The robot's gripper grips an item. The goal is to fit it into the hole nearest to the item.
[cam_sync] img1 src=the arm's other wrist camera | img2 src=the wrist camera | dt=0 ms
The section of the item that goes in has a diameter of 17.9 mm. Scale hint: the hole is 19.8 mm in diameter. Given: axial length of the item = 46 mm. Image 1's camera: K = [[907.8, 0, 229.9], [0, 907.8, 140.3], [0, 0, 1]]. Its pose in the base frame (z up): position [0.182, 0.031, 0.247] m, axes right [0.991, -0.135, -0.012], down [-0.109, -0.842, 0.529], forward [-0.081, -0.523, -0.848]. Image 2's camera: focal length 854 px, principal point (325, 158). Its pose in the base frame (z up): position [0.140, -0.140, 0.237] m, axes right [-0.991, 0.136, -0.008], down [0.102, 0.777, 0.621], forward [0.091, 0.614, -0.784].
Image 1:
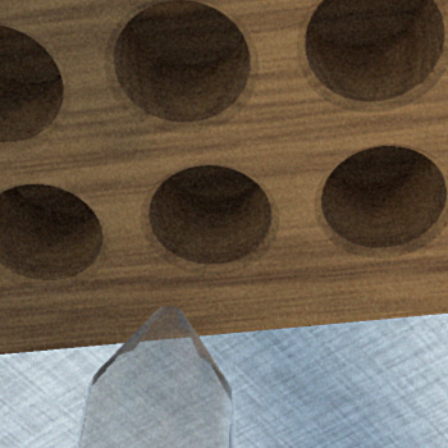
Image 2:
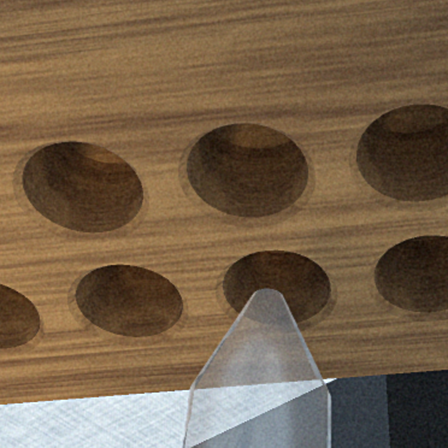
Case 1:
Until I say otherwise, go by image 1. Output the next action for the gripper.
Tilt the item's tail end 4 deg to the far side, pivoting on its tip. Move the item 4.9 mm right and 1.4 mm to the far side. Then slide it straight in.
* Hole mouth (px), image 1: (210, 221)
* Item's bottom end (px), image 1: (169, 319)
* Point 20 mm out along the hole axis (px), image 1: (205, 307)
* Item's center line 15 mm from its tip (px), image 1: (160, 398)
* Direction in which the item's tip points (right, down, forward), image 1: [0.01, -0.47, 0.88]
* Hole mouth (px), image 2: (247, 177)
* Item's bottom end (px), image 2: (267, 298)
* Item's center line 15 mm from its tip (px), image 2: (260, 392)
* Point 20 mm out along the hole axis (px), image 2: (235, 266)
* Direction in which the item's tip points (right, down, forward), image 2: [0.01, -0.68, 0.74]
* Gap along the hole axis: 24.5 mm
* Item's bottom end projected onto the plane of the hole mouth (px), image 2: (276, 185)
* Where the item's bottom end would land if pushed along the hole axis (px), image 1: (179, 211)
